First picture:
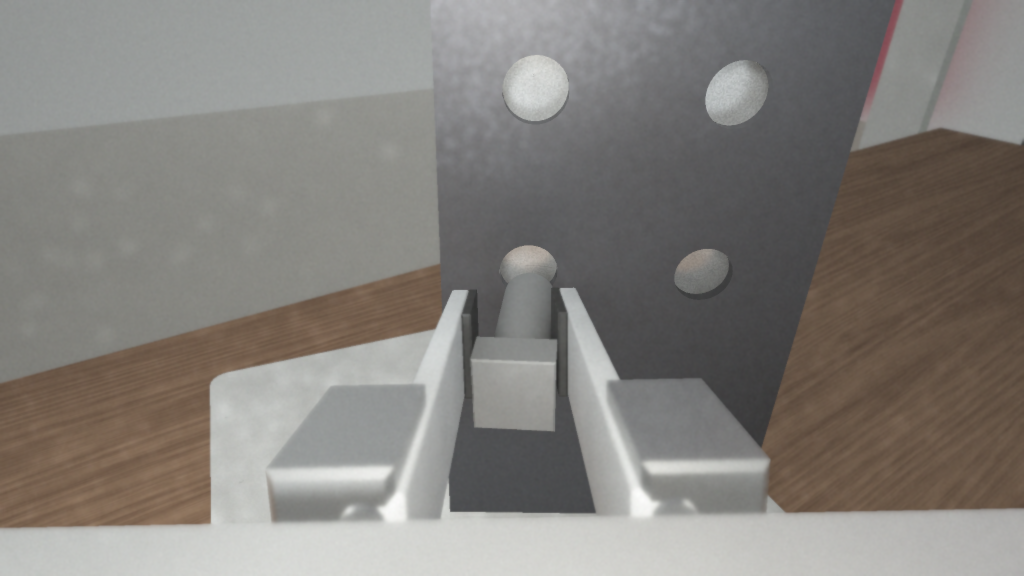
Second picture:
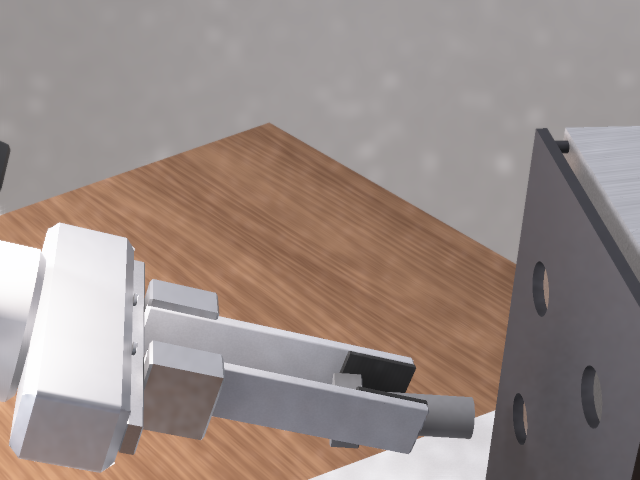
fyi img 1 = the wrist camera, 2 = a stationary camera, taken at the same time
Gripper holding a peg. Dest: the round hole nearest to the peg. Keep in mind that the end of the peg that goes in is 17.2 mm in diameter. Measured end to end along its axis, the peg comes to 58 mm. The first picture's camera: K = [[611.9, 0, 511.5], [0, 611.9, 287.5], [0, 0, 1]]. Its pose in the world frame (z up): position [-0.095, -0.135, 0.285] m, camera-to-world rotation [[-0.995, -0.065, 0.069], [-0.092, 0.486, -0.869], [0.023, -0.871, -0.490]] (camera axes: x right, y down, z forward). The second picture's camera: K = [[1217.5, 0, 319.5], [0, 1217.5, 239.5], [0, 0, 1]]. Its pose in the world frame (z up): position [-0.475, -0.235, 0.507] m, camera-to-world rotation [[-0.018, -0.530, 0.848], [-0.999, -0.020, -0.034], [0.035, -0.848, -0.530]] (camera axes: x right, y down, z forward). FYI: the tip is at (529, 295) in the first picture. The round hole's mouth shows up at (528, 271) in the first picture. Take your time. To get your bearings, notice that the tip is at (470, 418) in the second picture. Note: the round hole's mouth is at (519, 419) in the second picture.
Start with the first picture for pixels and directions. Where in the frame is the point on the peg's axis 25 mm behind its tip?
(523, 332)
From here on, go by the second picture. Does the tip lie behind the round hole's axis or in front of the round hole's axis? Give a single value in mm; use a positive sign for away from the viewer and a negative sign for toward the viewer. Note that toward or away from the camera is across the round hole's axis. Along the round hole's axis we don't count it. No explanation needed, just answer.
-1
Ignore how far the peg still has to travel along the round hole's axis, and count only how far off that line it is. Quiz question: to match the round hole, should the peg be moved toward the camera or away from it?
Away from it
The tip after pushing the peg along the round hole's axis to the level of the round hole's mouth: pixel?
(520, 415)
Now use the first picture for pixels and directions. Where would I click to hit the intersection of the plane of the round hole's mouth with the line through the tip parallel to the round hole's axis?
(528, 267)
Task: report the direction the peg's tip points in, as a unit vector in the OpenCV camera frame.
[0.10, -0.44, 0.89]
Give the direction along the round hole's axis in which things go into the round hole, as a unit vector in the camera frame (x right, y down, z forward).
[0.00, -0.49, 0.87]
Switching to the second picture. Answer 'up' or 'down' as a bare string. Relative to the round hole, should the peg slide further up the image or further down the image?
down
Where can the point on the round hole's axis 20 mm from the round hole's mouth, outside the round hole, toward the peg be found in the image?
(472, 421)
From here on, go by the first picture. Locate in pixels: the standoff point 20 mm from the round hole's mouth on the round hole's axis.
(530, 298)
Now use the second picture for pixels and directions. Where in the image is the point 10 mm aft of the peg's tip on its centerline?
(446, 416)
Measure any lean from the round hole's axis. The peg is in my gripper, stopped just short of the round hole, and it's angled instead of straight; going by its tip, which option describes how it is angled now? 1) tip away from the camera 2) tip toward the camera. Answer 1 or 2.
2
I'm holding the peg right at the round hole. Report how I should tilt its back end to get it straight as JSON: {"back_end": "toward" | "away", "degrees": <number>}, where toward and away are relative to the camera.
{"back_end": "toward", "degrees": 2}
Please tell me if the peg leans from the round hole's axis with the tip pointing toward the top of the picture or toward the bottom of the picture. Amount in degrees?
6 degrees down
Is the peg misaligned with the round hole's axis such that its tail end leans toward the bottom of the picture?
no
